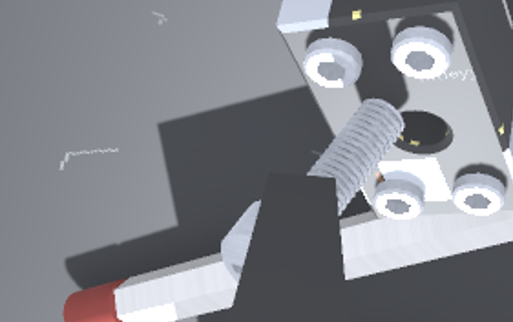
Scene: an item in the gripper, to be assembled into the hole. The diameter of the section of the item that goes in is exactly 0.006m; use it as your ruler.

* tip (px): (383, 116)
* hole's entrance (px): (418, 132)
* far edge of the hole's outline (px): (415, 149)
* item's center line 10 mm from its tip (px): (340, 172)
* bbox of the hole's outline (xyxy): [390, 114, 446, 150]
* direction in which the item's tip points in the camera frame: [0.54, -0.71, 0.46]
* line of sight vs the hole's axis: 51 degrees
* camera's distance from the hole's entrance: 15.0 cm
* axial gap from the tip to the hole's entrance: 1.1 mm
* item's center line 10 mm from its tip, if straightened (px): (369, 183)
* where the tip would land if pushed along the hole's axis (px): (385, 109)
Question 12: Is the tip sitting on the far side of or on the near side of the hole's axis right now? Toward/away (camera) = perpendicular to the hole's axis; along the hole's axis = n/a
near side
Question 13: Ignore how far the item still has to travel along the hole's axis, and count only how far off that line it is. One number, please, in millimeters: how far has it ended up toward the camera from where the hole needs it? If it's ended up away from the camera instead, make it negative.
+3.3 mm
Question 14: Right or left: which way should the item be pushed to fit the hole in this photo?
It should be pushed to the right.
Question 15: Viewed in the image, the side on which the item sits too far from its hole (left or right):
Left
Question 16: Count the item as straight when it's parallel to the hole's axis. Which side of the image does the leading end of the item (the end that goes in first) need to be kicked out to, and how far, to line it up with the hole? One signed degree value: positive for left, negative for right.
21°
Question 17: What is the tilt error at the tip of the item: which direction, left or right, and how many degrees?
Right, 21°
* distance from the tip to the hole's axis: 5.6 mm
